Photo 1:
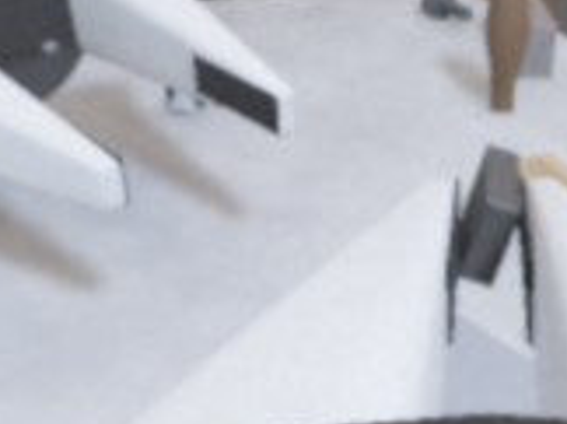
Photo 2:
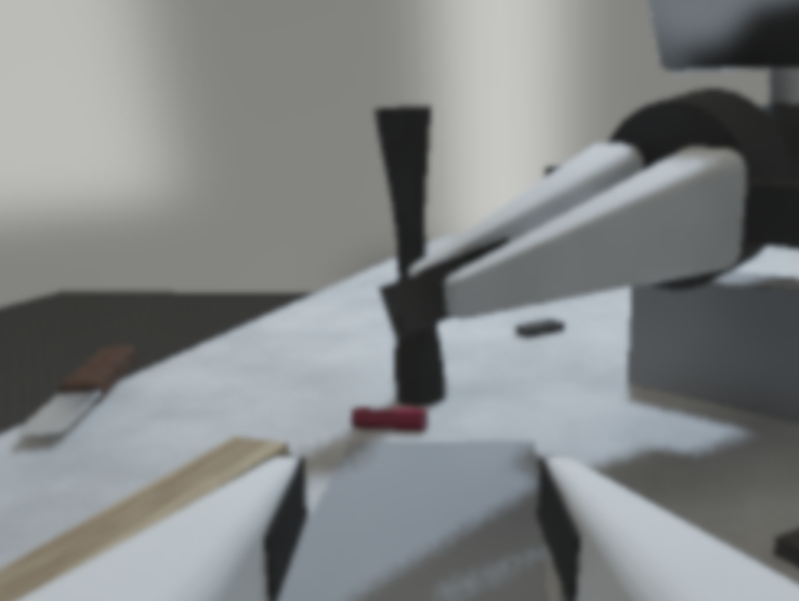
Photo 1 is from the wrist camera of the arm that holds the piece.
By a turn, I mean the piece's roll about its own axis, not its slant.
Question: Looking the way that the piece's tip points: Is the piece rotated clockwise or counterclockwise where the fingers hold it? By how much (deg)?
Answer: Clockwise, 20°
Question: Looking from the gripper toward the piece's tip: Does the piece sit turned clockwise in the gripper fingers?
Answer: Yes
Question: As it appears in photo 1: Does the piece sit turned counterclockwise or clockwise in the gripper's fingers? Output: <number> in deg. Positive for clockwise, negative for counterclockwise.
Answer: 20
